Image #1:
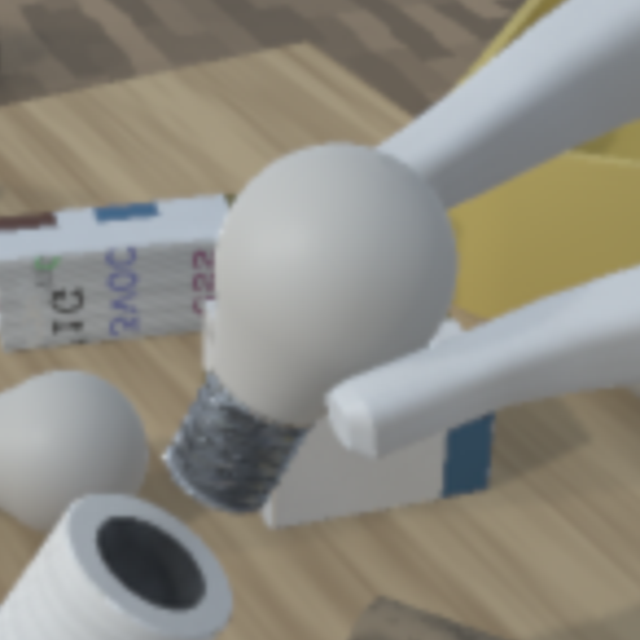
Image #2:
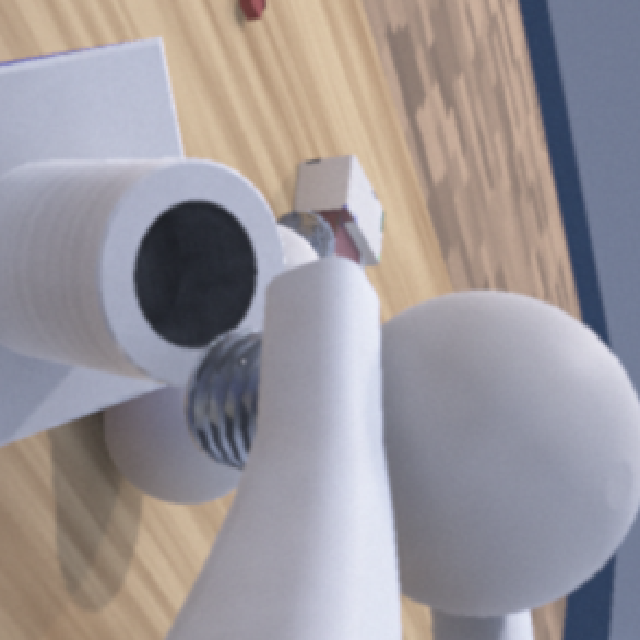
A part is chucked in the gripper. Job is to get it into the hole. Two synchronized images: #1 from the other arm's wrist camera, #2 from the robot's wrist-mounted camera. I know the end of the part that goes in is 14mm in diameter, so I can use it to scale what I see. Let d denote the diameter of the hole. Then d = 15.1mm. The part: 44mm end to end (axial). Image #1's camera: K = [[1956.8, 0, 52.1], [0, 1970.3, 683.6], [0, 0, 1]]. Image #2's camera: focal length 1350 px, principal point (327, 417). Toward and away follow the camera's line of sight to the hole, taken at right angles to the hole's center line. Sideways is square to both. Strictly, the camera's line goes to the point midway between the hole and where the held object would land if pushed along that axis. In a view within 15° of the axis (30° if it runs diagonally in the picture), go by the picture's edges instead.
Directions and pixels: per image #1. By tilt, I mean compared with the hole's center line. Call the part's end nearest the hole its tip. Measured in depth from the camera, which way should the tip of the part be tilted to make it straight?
Away from the camera

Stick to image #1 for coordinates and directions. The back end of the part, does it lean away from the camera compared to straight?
Yes

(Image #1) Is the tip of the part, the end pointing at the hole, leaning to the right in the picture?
Yes

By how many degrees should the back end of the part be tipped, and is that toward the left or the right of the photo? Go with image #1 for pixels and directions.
6°, toward the right.

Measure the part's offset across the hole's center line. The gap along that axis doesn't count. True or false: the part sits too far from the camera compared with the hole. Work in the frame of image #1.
True

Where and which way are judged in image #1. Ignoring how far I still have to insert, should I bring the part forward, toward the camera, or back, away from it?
I should bring it forward.
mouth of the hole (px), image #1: (151, 562)
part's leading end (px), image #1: (214, 481)
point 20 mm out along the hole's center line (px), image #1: (240, 442)
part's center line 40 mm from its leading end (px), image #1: (377, 194)
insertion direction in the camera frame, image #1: [-0.47, 0.63, 0.61]
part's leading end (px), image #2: (234, 396)
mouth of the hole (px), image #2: (197, 275)
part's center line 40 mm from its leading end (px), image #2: (578, 475)
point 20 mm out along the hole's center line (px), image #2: (323, 287)
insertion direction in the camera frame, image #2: [-0.64, -0.13, 0.76]
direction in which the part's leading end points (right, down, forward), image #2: [-0.72, -0.17, 0.68]
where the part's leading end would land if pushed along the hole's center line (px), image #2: (193, 387)
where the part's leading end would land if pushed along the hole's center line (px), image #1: (183, 522)

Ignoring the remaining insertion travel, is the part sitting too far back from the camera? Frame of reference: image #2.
Yes.

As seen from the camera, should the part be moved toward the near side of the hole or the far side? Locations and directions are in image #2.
near
